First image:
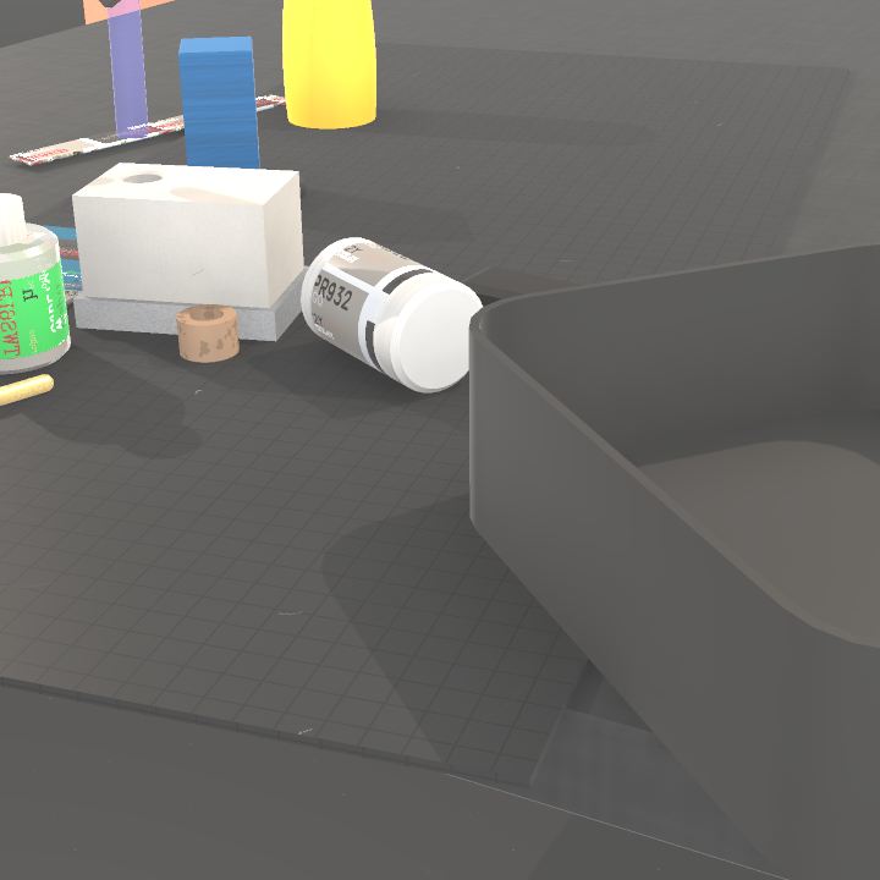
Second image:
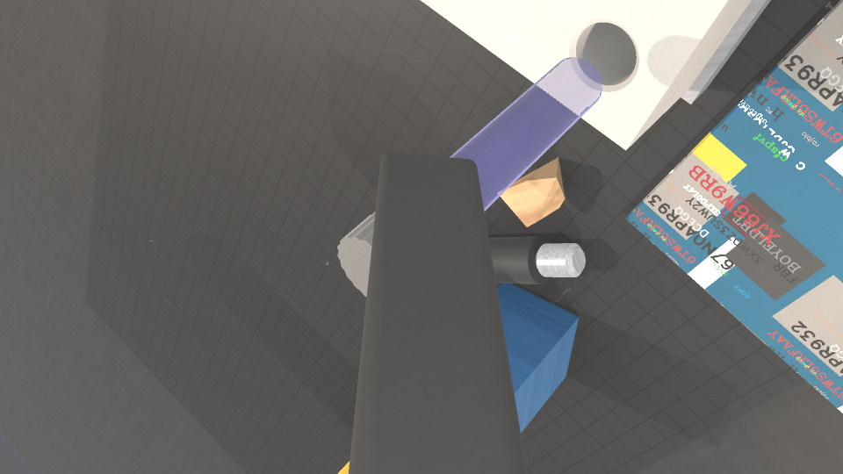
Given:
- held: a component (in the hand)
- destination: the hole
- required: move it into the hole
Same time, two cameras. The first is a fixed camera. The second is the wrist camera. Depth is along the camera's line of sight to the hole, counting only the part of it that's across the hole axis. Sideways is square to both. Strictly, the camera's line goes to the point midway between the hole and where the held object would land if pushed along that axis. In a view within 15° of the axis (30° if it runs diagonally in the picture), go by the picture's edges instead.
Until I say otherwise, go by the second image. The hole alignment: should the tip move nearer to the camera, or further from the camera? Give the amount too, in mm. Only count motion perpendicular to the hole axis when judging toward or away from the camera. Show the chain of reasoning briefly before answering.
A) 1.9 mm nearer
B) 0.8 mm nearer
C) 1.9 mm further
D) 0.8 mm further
The second image: tip at (579, 80), hole at (603, 56)
The first image: tip at (133, 136), hole at (142, 176)
Let g be the gap along the axis, d the offset away from the second image's camera, and s the offset downward in the second image
s ≈ 1.0 mm
In the second image it looks 6.1 mm out along the axis: 0.54 g + 0.84 d = 6.1
In the first image it looks 13.5 mm out along the axis: 0.96 g + 0.19 d + 0.18 s = 13.5
Solving: g = 14.3 mm, d = -1.9 mm
=> C
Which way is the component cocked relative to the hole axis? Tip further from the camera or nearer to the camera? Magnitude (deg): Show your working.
If it were straight, the component would be seen about 35° from end-on
It's seen about 41° from end-on
Its back end leans 41 - 35 = 6° further from the camera, so its tip points nearer to the camera
=> 6° nearer
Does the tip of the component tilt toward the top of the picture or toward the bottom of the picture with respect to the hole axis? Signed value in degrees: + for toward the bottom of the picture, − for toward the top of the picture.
-3
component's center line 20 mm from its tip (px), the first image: (128, 76)
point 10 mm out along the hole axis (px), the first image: (139, 147)
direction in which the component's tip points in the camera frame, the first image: [0.01, 0.95, 0.32]
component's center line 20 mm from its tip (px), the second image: (524, 131)
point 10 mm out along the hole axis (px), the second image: (580, 73)
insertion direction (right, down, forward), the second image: [0.60, -0.49, 0.63]
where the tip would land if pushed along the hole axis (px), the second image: (612, 55)
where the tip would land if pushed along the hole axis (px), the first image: (137, 177)
